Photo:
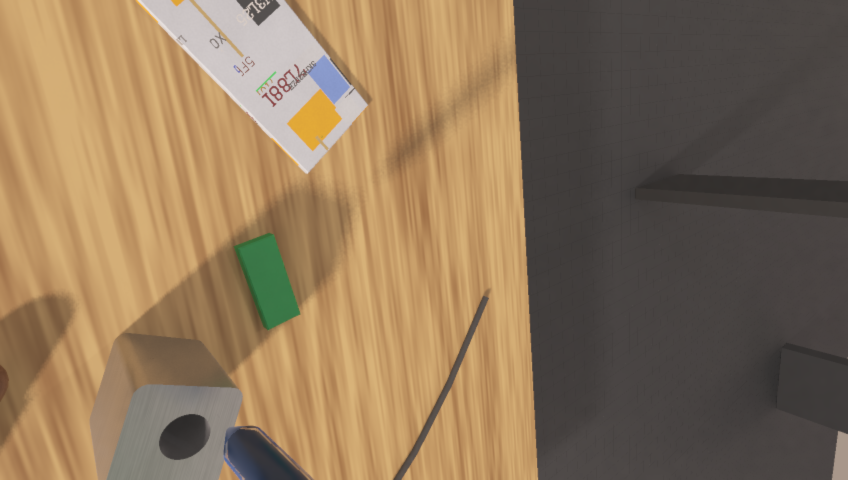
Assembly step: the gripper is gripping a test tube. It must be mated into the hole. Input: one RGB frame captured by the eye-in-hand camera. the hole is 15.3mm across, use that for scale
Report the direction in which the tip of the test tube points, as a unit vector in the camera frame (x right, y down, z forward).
[-0.68, -0.11, 0.73]
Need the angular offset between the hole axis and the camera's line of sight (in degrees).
31
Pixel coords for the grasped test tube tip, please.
[230, 431]
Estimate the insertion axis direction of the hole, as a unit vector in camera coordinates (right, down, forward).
[-0.61, -0.14, 0.78]
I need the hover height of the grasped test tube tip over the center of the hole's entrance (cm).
1.6
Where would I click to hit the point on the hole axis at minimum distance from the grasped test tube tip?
[197, 461]
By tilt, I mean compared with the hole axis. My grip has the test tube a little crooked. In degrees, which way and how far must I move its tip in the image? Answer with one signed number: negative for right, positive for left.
-5°
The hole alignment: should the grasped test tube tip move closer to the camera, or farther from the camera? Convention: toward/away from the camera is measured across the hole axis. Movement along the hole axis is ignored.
farther
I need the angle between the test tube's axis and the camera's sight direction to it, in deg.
33
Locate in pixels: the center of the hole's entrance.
[185, 436]
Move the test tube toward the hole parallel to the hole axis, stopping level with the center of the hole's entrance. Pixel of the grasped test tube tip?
[216, 409]
